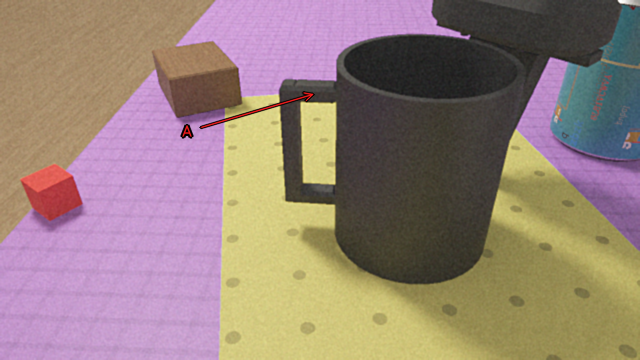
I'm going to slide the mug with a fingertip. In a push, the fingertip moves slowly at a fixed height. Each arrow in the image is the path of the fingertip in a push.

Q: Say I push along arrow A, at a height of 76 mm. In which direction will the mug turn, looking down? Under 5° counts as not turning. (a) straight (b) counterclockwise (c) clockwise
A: c
